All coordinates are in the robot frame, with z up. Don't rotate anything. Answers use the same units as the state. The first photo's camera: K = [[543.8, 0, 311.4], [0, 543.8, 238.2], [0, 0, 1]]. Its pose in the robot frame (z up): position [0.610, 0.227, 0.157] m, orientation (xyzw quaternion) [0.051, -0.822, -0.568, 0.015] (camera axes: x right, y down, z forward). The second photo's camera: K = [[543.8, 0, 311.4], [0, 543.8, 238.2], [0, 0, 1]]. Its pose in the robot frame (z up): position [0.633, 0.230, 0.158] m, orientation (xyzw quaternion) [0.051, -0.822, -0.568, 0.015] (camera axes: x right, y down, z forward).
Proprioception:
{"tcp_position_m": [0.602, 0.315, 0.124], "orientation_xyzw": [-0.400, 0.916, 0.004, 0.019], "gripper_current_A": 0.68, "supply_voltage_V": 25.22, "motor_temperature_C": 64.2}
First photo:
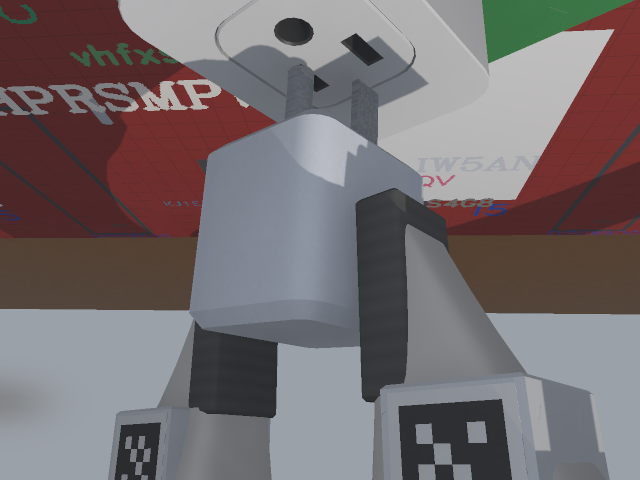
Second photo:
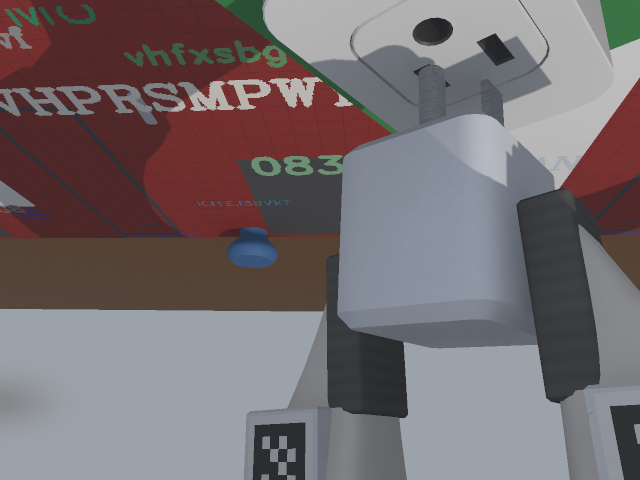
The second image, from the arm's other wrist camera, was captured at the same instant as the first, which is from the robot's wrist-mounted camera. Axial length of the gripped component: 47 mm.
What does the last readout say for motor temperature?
64.2 C
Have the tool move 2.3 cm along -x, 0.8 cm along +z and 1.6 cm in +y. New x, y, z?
[0.579, 0.331, 0.132]
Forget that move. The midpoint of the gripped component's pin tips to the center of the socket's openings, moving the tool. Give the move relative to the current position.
[0.002, -0.007, -0.002]
